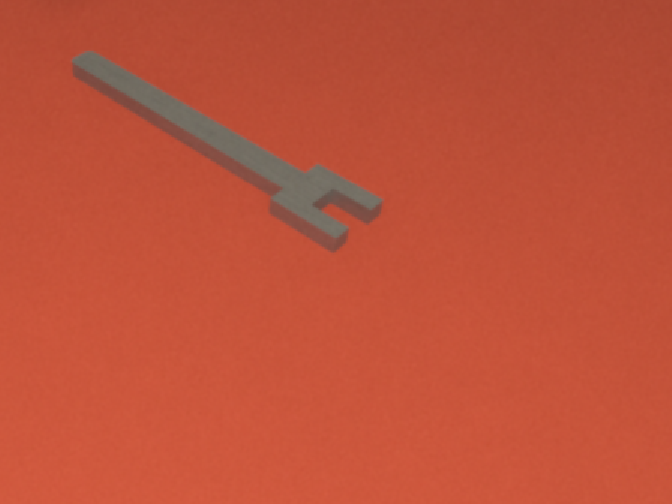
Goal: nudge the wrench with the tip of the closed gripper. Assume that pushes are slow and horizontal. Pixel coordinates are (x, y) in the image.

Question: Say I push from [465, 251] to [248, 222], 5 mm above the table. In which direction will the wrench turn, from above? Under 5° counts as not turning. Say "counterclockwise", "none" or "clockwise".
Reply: clockwise
